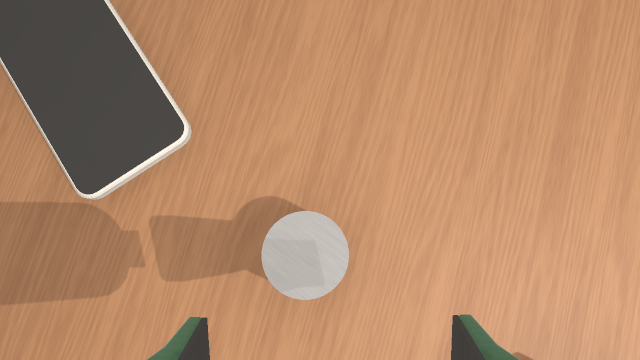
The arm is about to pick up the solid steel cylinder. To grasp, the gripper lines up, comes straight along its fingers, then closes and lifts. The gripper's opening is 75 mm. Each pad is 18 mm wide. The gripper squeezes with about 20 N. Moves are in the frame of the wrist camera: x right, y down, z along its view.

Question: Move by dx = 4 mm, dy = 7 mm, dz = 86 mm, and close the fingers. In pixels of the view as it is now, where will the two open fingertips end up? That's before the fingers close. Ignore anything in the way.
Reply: [260, 294] and [409, 293]

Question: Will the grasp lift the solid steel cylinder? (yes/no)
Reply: no
